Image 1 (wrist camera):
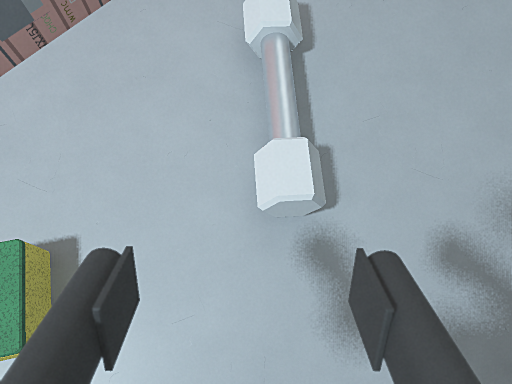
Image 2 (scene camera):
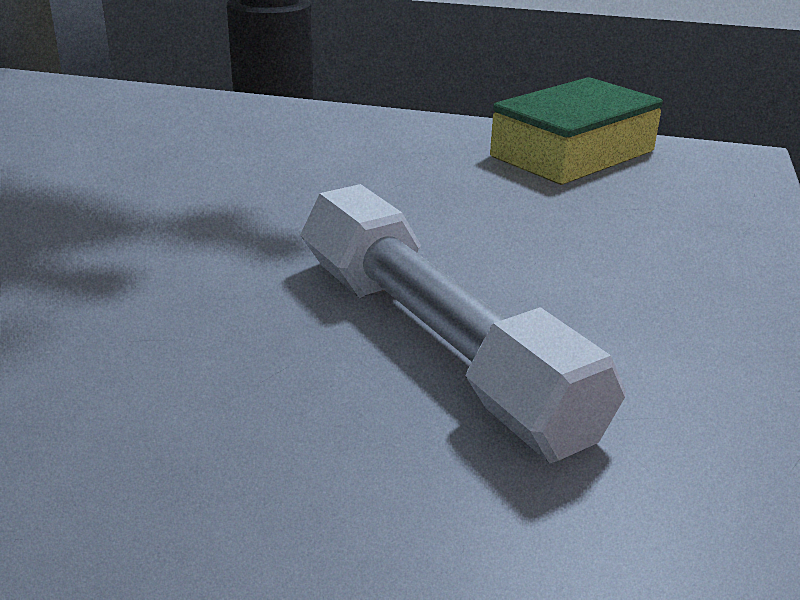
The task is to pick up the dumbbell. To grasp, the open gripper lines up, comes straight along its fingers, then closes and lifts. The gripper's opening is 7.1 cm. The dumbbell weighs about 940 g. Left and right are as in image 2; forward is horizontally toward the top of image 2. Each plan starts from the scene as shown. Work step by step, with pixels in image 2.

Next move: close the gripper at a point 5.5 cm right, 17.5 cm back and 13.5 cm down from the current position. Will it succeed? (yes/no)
Open fingertips: (373, 365) and (510, 326)
Their height above the table: 1.2 cm
Way in: clear.
The fingers overlap it by 4.1 cm from their tips.
Width at the pads: 2.4 cm
Once gripped, the pads press on it head-on.
Weight: about 940 g
Center of mass: (440, 302)
The pads can hold that.
Answer: yes

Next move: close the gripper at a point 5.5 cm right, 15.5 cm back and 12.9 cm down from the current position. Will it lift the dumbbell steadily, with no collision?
Open fingertips: (374, 329) and (507, 294)
Their height above the table: 1.8 cm
Way in: clear.
The fingers overlap it by 3.3 cm from their tips.
Width at the pads: 2.5 cm
Once gripped, the pads press on it about 5° from head-on.
Weight: about 940 g
Center of mass: (440, 302)
The pads can hold that.
Answer: Yes.

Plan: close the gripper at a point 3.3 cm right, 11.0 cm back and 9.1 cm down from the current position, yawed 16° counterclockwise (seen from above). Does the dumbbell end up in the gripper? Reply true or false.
Open fingertips: (341, 215) and (447, 175)
Their height above the table: 5.6 cm
Way in: clear.
Between the pads: nothing. They close 0.8 cm to the side of it.
Answer: false

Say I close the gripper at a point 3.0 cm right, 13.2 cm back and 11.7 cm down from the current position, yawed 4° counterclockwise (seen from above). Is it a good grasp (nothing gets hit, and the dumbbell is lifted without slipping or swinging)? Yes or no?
Open fingertips: (325, 282) and (452, 246)
Their height above the table: 3.0 cm
Way in: clear.
The fingers overlap it by 2.9 cm from their tips.
They meet a corner or a slope.
That's too steep for friction to hold.
Answer: No

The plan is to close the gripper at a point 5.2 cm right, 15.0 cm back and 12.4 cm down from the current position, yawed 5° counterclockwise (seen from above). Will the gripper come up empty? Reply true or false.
Open fingertips: (373, 316) and (498, 277)
Their height above the table: 2.3 cm
Way in: clear.
The fingers overlap it by 2.5 cm from their tips.
Width at the pads: 2.3 cm
Once gripped, the pads press on it head-on.
Weight: about 940 g
Center of mass: (440, 302)
The pads can hold that.
Answer: false
